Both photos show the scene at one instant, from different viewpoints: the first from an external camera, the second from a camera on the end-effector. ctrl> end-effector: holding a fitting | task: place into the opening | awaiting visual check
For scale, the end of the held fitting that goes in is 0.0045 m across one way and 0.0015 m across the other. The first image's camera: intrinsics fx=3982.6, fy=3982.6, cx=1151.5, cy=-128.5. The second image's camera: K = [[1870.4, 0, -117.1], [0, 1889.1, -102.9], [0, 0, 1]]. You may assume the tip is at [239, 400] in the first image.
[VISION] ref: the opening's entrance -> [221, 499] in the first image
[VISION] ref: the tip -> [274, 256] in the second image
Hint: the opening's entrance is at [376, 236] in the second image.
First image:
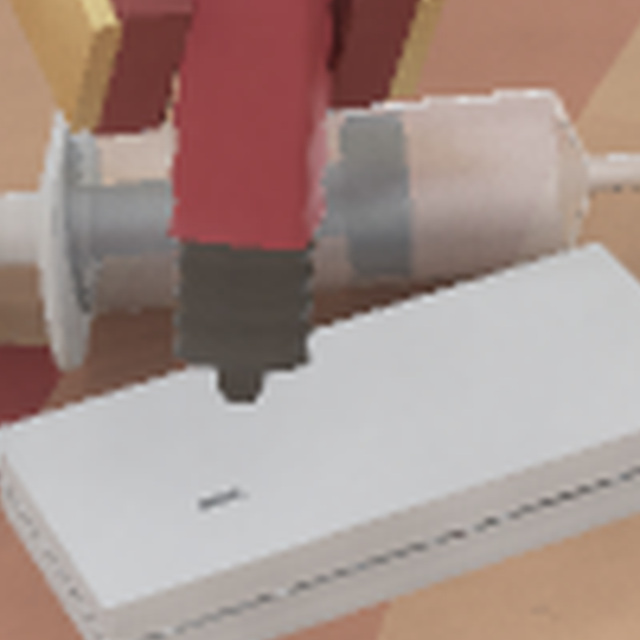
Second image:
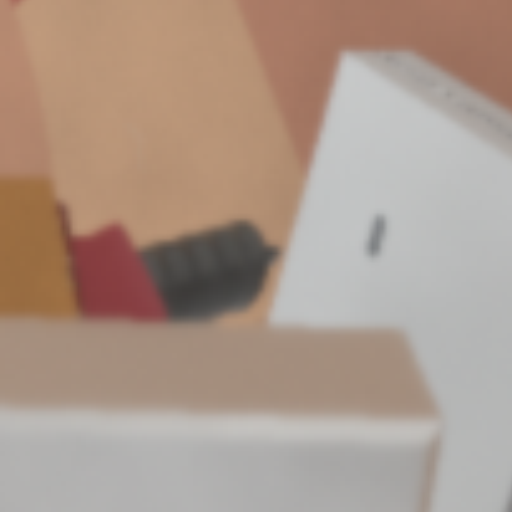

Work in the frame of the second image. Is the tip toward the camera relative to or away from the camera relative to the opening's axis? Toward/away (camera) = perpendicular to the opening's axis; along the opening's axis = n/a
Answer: Away
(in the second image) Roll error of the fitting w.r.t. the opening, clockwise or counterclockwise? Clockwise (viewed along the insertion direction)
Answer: Clockwise
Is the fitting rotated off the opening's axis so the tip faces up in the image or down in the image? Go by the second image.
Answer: Up
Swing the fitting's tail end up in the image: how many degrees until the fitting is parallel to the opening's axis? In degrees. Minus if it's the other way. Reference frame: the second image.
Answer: 10
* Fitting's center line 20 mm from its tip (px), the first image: [247, 211]
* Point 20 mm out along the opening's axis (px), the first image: [195, 324]
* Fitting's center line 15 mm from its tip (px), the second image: [153, 290]
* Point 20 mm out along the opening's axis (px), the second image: [223, 245]
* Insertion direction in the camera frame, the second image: [0.88, 0.04, 0.47]
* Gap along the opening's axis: 11.3 mm
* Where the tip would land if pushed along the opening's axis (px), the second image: [358, 250]
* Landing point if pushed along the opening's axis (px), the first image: [254, 498]
